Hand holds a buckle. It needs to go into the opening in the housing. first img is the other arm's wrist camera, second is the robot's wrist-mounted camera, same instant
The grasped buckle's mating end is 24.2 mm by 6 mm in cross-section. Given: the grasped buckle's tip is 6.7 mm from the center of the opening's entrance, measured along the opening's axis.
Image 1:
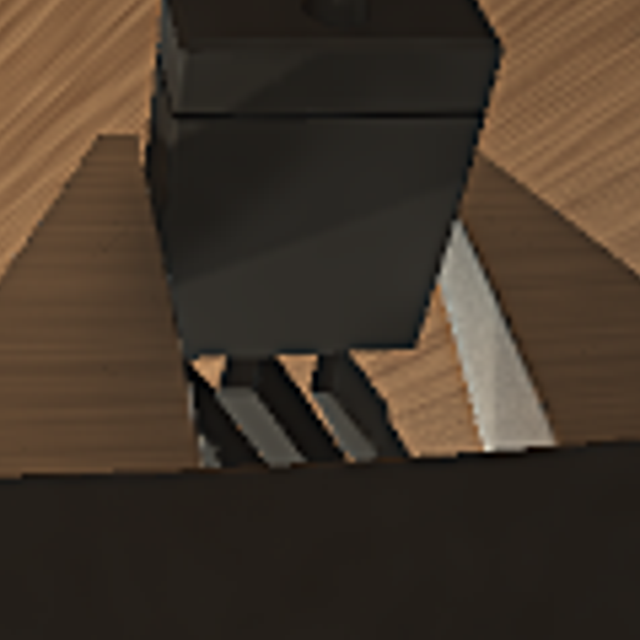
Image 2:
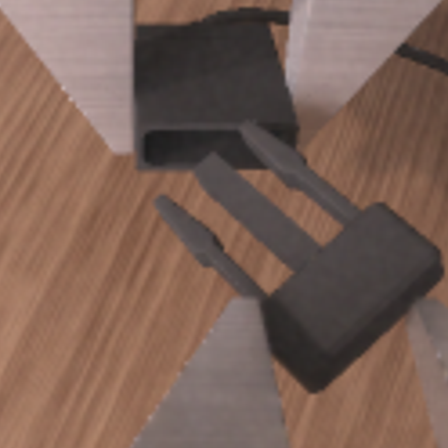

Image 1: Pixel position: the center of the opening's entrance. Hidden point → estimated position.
[273, 318]
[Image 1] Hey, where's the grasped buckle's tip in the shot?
[240, 367]
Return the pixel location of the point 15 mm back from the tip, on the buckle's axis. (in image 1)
[292, 439]
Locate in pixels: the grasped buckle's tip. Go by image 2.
[206, 169]
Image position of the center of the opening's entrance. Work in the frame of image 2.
[216, 147]
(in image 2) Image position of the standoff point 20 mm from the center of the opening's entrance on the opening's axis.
[228, 222]
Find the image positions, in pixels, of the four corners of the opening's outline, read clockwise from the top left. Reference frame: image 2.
[143, 130], [291, 129], [287, 164], [143, 165]
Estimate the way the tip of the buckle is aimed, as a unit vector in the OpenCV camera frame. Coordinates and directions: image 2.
[-0.55, -0.60, 0.57]
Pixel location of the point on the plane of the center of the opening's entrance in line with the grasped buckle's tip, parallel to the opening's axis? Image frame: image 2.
[202, 145]
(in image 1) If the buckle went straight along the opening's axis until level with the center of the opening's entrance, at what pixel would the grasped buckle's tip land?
[250, 322]
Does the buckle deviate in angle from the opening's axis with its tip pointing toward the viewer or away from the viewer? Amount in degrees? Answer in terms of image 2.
Toward, 8.1°
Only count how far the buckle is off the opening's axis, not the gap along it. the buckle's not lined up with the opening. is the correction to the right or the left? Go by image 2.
to the right
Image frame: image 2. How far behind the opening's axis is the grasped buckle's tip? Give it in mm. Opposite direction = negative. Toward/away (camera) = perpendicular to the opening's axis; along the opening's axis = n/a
-0.9
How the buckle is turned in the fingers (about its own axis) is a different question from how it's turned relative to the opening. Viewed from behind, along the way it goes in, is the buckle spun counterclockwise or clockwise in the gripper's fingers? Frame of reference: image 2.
counterclockwise
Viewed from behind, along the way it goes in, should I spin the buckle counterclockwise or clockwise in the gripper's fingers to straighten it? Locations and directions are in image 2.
clockwise
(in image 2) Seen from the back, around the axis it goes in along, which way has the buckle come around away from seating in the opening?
Counterclockwise
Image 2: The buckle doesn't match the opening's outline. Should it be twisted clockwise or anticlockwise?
clockwise
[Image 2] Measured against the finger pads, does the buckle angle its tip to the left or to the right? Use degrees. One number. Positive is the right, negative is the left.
-32.3
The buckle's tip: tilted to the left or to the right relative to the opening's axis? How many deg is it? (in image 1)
Left, 29.6°
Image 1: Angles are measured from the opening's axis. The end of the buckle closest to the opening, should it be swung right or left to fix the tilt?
It should be swung right.
